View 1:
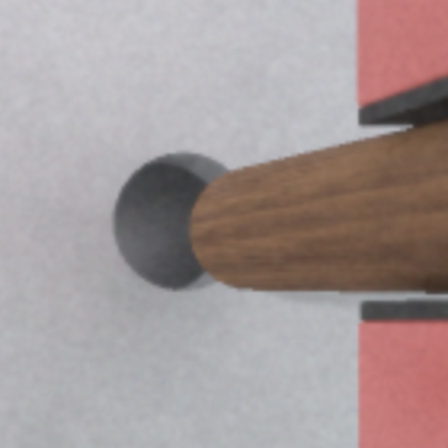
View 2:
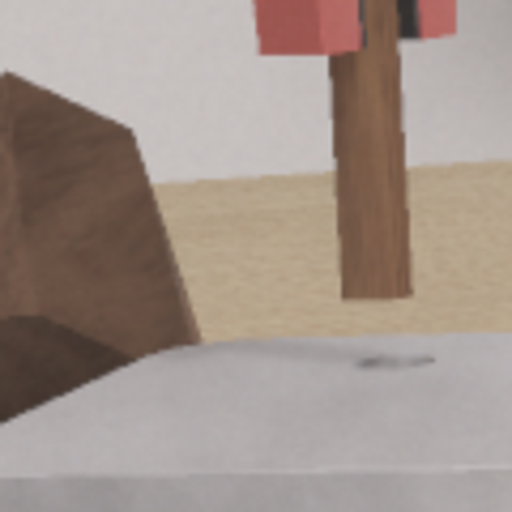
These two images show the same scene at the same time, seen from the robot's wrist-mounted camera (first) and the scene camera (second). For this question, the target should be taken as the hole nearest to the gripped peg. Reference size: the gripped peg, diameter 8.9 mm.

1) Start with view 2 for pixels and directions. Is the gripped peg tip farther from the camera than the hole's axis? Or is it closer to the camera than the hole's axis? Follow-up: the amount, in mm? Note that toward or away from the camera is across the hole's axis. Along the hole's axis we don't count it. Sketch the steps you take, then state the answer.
View 2: tip at (377, 297), hole at (392, 362)
View 1: tip at (251, 228), hole at (182, 221)
Let g be the gap along the axis, d the offset away from view 2's camera, and s the offset to the right in view 2
s ≈ -1.4 mm
In view 2 it looks 8.1 mm out along the axis: 0.99 g + 0.15 d = 8.1
In view 1 it looks 1.7 mm across the axis (down is positive): 0.87 d + 0.49 s = 1.7
Solving: g = 7.8 mm, d = 2.7 mm
So: farther, 2.7 mm
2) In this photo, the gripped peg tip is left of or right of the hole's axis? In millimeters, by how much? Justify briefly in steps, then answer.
Tip at (377, 297), hole at (392, 362)
Gap along the axis ≈ 7.8 mm
Pushed straight in, it lands at (381, 360)
Its miss has a component of 11.0 px left
Scale that way ≈ 8.09 px/mm
Offset = 11.0 / 8.09 = 1.4 mm
So: left, 1.4 mm
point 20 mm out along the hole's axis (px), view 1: (266, 201)
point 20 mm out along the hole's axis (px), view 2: (381, 201)
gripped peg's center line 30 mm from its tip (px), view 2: (364, 55)
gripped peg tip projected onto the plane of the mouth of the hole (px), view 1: (219, 235)
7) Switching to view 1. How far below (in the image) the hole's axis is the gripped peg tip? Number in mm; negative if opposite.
1.6
